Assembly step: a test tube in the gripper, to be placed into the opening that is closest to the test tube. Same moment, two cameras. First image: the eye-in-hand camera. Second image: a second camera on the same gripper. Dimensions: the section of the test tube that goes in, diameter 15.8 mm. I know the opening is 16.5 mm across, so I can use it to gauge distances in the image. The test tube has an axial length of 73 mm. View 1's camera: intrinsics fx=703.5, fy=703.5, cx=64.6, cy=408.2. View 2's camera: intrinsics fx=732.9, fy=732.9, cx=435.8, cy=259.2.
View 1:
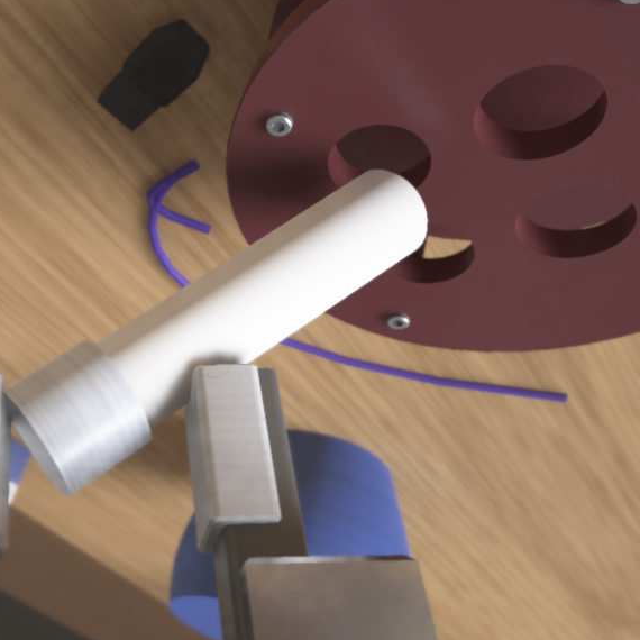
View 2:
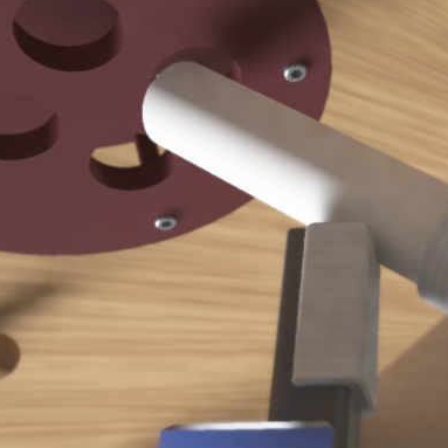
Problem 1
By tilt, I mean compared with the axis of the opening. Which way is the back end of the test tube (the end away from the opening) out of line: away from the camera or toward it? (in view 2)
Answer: Toward it
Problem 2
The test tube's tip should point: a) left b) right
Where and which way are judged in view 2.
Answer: b
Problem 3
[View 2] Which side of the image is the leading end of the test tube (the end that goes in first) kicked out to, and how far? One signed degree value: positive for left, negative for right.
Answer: 34°
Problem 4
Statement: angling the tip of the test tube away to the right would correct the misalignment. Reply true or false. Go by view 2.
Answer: true
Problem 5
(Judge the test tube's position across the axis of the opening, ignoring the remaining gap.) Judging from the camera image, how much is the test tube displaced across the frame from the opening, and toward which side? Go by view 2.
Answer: 4.7 mm toward the left
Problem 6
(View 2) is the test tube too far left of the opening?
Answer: yes
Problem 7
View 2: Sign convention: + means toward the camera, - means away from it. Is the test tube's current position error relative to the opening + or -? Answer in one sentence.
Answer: The error is +.
